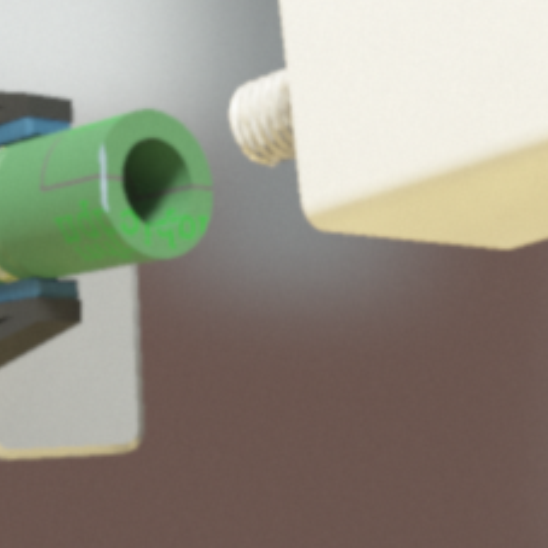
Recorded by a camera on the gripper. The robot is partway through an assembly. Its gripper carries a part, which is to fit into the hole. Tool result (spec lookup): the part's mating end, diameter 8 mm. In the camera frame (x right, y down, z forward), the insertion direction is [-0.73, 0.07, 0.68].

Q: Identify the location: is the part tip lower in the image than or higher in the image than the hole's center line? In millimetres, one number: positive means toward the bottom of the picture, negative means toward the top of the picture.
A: -3.2

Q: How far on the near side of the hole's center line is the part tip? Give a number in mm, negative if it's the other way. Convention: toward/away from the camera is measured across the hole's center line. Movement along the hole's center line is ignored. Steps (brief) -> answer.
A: Tip at x=258, y=125, hole at x=157, y=183
Gap along the axis ≈ 19.2 mm
Pushed straight in, it lands at x=126, y=158
Its miss has a component of 23.5 px to the near side
Scale that way ≈ 7.31 px/mm
Offset = 23.5 / 7.31 = 3.2 mm
So: 3.2

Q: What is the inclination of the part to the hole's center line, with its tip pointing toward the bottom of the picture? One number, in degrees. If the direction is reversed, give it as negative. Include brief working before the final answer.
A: Tip at x=258, y=125
20 mm back along its center line: x=423, y=67
If it were straight, that would be at x=422, y=83
The difference has a component of 16.0 px toward the top of the picture
At about 11.86 px/mm, that's 16.0 / 11.86 = 1.3 mm
Its tail end leans asin(1.3 / 20) = 4° that way, so its tip points toward the bottom of the picture
So: 4
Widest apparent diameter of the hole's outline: 93 px
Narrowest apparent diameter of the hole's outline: 68 px
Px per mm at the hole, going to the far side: 7.2
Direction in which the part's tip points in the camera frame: [-0.74, 0.15, 0.66]
